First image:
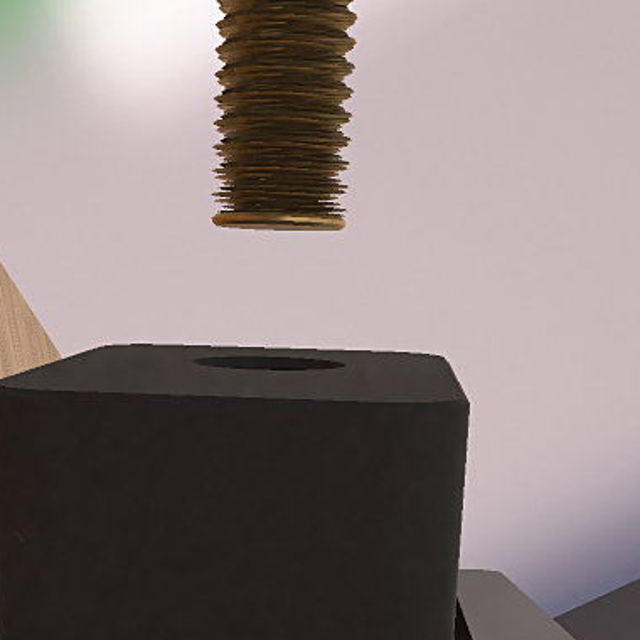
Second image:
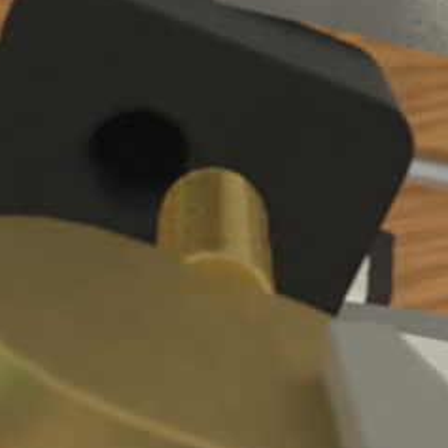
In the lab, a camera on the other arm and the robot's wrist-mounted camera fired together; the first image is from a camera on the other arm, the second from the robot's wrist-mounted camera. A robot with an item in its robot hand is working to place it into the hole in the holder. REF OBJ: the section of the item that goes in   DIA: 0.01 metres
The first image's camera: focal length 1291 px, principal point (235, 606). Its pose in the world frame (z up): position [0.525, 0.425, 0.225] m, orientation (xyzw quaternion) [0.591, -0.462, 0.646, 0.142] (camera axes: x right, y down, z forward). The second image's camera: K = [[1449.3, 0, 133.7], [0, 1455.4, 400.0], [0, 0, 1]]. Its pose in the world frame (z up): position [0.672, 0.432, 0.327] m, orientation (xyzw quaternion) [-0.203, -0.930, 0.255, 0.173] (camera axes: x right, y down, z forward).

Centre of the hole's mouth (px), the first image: (268, 362)
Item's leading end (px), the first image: (278, 227)
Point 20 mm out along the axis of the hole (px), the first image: (275, 94)
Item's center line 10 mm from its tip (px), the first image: (284, 79)
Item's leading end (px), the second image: (212, 217)
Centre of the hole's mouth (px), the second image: (137, 166)
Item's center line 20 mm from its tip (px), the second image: (213, 299)
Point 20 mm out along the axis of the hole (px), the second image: (133, 239)
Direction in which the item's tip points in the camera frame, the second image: [0.05, -0.44, 0.90]
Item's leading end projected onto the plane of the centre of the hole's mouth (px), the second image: (209, 181)
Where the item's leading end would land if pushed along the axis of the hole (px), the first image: (274, 371)

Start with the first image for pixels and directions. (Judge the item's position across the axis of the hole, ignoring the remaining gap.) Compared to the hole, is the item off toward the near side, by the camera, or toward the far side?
Toward the near side, 7.3 mm.

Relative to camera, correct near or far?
Far

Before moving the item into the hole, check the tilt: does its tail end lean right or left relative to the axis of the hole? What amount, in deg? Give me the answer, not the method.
0.5° right

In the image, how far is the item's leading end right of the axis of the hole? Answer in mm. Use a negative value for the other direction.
0.5

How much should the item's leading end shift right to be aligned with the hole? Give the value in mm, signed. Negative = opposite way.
-0.5

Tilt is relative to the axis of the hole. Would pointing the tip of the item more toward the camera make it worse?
Yes

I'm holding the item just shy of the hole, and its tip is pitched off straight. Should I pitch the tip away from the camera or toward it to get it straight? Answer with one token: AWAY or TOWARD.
AWAY

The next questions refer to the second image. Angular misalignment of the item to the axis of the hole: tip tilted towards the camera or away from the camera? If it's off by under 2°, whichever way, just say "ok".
ok
